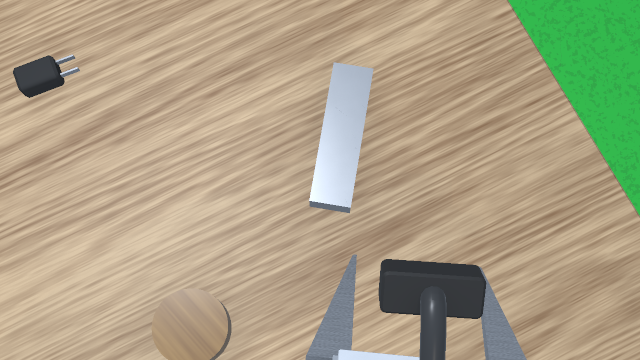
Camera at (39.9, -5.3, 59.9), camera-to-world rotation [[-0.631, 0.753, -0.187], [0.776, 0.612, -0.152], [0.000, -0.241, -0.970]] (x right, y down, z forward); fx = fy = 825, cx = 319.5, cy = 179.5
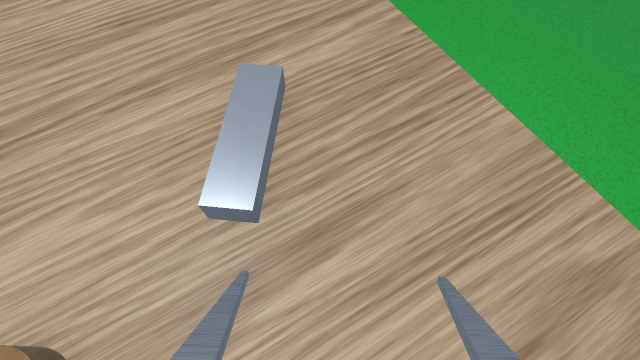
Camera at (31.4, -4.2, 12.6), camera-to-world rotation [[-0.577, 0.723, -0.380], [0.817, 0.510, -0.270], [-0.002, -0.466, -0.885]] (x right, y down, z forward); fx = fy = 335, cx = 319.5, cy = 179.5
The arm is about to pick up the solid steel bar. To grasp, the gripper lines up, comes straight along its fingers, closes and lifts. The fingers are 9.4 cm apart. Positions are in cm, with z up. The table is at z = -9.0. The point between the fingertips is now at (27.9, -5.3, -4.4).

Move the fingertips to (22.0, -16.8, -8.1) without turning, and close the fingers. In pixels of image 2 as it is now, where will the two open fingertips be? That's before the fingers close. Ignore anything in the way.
(193, 131) and (317, 134)

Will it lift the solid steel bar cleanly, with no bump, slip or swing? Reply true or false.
true

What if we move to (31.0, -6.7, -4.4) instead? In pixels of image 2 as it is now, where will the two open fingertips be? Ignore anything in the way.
(181, 310) and (379, 317)

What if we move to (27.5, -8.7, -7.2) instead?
(219, 245) and (375, 249)

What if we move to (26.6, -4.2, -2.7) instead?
(278, 256) and (483, 262)
